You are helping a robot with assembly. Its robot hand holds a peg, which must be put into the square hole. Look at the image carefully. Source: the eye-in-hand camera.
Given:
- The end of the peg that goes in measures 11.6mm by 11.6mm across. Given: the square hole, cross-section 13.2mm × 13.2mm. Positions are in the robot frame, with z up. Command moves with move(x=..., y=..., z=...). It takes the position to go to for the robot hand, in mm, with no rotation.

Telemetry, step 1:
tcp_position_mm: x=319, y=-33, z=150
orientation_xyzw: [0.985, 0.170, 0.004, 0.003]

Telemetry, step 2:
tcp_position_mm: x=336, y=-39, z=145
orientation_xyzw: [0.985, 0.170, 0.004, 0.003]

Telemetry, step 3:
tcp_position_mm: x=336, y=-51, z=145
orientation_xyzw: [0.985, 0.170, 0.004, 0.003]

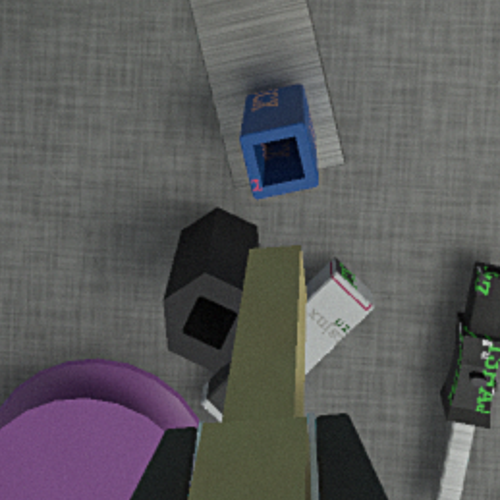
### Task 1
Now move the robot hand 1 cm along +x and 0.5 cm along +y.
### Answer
move(x=346, y=-46, z=145)
